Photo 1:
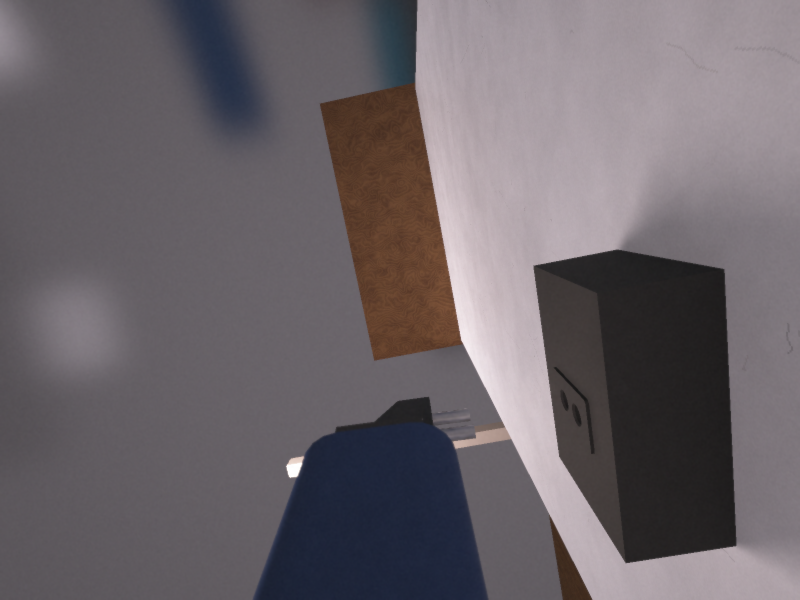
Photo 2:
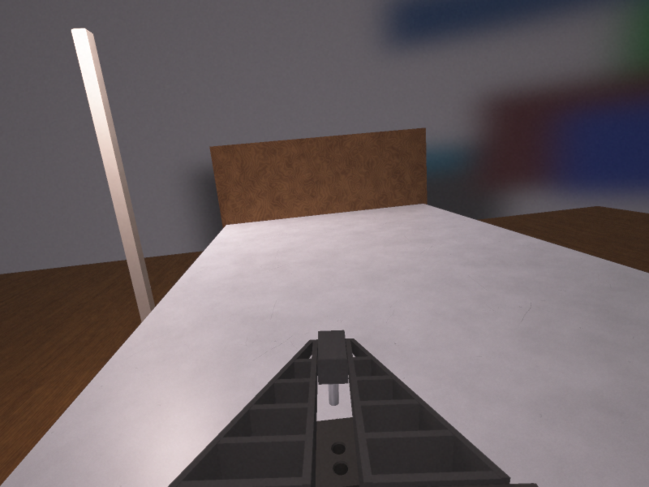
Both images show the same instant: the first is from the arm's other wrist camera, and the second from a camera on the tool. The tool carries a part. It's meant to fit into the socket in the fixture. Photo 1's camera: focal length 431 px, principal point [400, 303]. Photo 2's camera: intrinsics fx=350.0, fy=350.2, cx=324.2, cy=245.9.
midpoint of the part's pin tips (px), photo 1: [471, 422]
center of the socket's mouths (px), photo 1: [570, 407]
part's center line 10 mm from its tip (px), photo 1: [445, 426]
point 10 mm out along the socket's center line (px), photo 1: [542, 412]
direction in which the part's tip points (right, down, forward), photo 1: [0.99, -0.14, -0.04]
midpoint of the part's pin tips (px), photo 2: [333, 393]
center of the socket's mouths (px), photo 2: [339, 457]
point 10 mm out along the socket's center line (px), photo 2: [338, 441]
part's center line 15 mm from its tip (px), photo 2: [332, 366]
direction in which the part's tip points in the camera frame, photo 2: [0.04, 0.97, 0.25]
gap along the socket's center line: 36 mm
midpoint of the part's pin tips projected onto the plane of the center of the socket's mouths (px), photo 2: [339, 455]
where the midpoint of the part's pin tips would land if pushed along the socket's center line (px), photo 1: [568, 405]
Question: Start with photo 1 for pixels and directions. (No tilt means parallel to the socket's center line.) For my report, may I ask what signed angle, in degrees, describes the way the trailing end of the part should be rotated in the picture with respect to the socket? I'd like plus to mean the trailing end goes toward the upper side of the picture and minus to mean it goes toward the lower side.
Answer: -2°
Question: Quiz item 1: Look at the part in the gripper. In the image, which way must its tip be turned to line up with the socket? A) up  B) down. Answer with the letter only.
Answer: A
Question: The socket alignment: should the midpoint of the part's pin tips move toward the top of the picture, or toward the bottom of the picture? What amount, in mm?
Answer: 1 mm down
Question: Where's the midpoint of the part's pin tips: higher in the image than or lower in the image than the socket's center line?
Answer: higher
